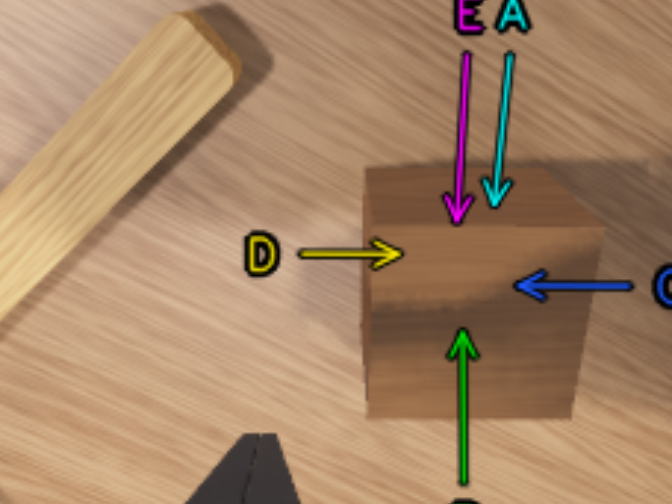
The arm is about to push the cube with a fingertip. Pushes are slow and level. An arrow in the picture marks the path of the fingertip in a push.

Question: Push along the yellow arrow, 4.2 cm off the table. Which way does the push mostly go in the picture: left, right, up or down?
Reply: right

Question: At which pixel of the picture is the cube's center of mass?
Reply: (460, 285)

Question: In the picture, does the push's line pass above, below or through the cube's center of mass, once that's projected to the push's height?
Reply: Above it

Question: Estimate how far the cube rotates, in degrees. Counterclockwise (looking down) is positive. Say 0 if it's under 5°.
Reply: -8
